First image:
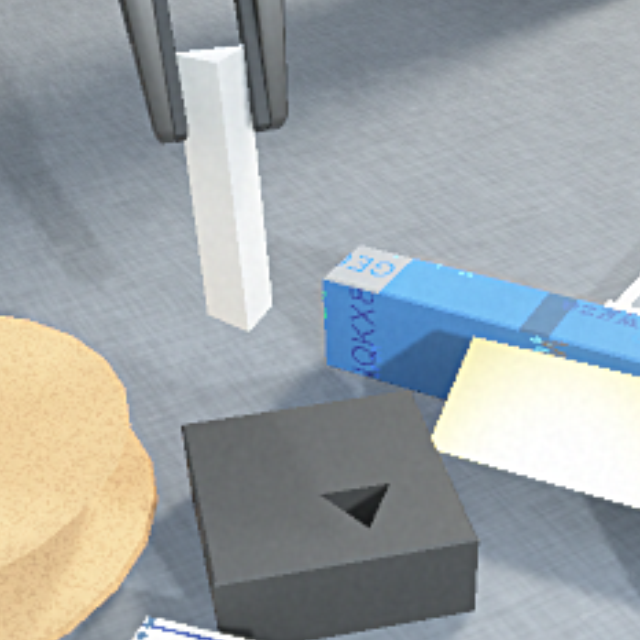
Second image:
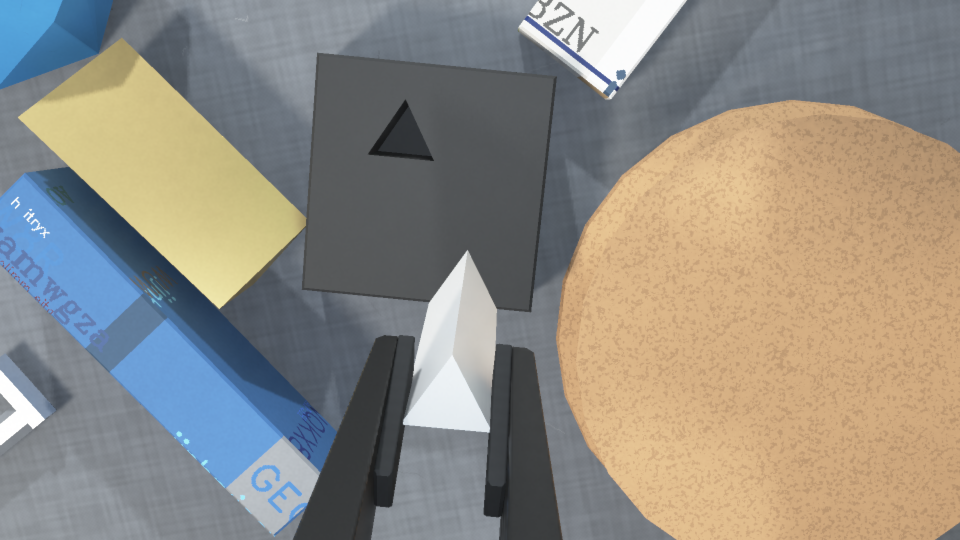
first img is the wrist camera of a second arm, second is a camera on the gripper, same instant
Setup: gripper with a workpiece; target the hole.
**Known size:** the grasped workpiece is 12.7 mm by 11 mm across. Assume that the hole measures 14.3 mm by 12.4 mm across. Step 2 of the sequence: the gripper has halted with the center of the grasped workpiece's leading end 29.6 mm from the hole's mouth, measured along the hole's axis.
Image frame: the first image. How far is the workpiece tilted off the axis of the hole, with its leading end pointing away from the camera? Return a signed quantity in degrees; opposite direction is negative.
-8
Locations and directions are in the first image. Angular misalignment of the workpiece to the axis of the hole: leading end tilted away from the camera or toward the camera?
Toward
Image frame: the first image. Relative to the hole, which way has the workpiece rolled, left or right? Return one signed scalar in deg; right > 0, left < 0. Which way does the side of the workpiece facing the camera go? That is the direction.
+1
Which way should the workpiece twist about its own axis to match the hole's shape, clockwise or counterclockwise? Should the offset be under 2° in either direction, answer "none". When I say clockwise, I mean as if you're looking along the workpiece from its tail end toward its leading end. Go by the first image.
none
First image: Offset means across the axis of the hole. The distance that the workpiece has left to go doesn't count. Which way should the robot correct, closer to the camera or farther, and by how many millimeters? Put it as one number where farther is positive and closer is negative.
-22.1 mm
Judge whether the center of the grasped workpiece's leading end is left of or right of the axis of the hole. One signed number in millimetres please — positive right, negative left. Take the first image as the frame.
-20.1
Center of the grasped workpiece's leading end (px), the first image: (243, 316)
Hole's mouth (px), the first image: (359, 501)
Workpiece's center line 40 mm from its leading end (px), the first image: (217, 101)
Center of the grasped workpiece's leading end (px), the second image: (464, 287)
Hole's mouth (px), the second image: (402, 138)
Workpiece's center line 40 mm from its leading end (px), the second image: (451, 379)
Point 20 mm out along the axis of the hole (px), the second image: (391, 141)
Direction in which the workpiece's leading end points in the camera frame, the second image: [0.03, -0.31, 0.95]
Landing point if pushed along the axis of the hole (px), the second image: (469, 261)
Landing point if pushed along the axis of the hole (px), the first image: (255, 440)
